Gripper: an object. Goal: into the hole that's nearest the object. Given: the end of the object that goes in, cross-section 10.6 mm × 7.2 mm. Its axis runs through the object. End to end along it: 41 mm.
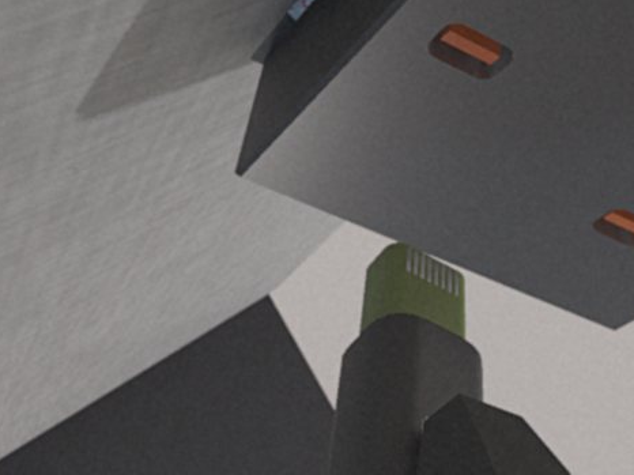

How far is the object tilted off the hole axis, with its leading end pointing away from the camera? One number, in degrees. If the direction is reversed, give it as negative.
14

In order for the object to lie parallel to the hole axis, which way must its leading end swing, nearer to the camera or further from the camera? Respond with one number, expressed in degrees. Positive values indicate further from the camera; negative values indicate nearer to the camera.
-14

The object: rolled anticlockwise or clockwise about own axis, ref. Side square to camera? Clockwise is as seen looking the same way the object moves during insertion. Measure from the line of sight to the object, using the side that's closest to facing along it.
clockwise

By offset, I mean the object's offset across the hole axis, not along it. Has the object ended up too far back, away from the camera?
Yes

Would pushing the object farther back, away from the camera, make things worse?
Yes

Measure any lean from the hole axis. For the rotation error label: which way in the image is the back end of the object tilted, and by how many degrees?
Right, 2°

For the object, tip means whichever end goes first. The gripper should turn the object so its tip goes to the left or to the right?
So the tip goes to the right.

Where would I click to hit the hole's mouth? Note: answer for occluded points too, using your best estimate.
(470, 52)

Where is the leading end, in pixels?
(415, 274)

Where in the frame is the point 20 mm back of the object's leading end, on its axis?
(407, 437)

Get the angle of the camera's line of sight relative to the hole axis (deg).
48°

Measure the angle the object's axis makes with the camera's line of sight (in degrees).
47°

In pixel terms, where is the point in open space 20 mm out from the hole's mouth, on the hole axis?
(465, 175)

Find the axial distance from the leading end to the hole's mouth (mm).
31.7 mm

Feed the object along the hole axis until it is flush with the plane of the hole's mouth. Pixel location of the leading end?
(432, 65)

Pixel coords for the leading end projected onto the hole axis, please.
(461, 263)
